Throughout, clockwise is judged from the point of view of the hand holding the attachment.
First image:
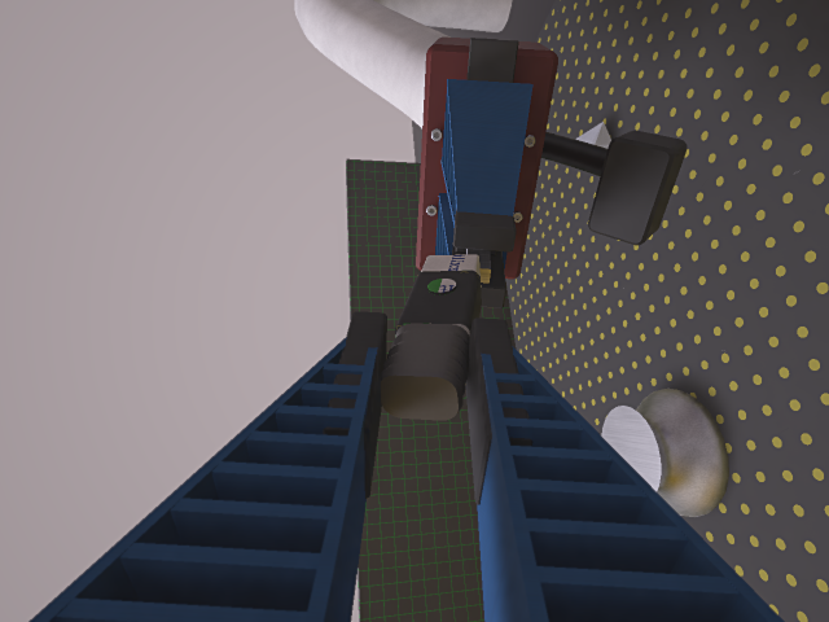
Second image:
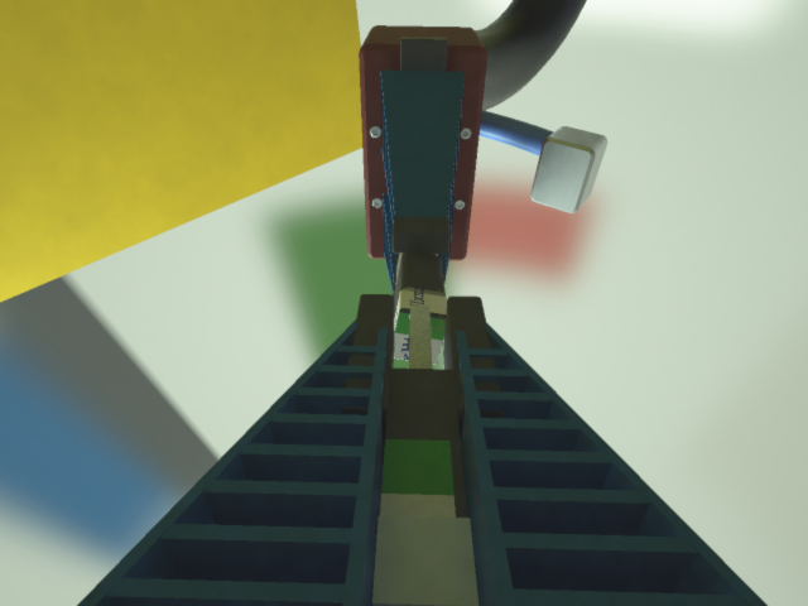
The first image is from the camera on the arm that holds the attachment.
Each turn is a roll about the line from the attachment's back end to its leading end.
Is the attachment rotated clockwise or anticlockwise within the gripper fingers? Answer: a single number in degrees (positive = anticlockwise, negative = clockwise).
10

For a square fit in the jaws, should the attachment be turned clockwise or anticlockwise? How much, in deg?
clockwise, 10 degrees
